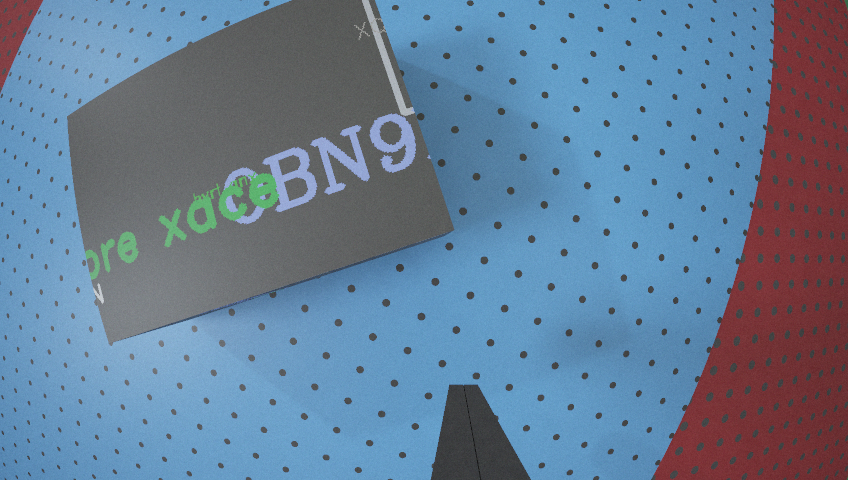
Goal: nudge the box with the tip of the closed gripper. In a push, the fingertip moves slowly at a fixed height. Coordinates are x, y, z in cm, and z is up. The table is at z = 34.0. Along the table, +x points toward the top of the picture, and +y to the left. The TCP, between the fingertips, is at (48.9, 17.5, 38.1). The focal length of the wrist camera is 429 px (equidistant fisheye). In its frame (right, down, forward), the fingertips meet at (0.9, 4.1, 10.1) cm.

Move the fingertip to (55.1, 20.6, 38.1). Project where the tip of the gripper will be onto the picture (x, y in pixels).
(337, 150)

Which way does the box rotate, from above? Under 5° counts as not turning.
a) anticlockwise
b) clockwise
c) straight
a

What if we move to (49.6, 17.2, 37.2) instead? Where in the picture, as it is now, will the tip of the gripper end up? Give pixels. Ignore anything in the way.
(468, 364)

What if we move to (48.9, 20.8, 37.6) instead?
(333, 395)

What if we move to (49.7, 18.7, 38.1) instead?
(414, 373)

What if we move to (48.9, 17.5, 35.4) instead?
(454, 373)
